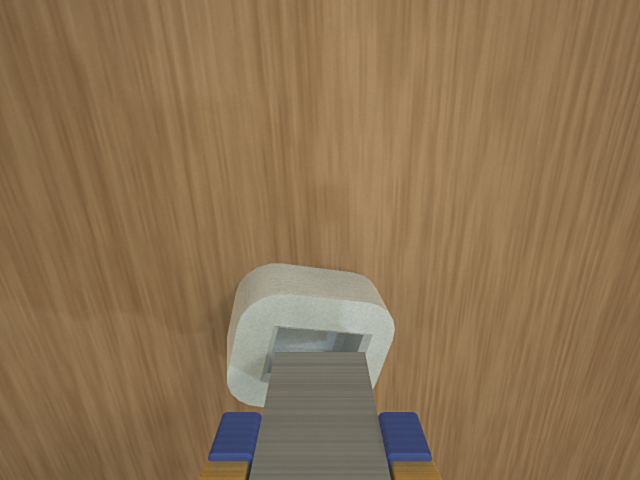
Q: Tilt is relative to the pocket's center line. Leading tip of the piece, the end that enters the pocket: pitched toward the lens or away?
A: Away
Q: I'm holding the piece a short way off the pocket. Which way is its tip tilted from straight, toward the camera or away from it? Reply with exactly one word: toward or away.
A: away
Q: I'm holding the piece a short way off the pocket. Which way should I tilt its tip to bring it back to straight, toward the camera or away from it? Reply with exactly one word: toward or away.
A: toward
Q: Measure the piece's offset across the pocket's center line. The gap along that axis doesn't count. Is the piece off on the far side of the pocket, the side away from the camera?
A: Yes
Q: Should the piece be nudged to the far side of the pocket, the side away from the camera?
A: No
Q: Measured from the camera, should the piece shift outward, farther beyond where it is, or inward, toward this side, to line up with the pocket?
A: Inward
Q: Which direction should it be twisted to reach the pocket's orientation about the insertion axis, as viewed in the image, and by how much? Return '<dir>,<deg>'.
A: clockwise,13
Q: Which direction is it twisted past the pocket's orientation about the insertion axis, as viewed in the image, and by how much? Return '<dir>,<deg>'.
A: counterclockwise,13
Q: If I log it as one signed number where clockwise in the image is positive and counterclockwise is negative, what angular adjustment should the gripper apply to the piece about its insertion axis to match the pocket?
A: 13°
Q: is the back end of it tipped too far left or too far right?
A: left
